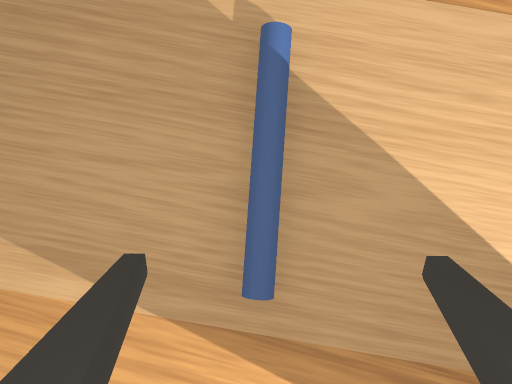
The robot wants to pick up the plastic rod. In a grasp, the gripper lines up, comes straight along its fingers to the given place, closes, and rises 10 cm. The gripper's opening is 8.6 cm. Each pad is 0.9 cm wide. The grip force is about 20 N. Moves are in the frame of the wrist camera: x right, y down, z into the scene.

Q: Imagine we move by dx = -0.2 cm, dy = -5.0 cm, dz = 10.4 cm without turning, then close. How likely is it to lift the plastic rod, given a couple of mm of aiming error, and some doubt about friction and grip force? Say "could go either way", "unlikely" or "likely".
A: could go either way

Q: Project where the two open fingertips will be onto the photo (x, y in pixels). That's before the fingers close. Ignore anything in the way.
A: (193, 143) and (342, 145)

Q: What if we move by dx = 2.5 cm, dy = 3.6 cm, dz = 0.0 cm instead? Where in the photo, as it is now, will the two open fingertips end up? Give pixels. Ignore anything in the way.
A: (226, 380) and (503, 382)

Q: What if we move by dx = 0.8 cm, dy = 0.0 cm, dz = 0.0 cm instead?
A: (170, 263) and (448, 265)

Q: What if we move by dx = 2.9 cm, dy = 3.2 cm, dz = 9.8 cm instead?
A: (248, 288) and (401, 289)

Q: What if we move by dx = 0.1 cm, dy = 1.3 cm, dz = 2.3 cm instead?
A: (165, 286) and (398, 288)

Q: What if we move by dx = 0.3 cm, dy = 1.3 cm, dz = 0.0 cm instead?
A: (156, 304) and (433, 306)

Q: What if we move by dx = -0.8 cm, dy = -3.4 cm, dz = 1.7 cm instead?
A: (136, 156) and (379, 159)

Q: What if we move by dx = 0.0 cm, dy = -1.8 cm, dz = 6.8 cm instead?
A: (185, 199) and (363, 200)

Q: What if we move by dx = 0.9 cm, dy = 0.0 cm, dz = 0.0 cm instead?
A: (174, 262) and (452, 265)
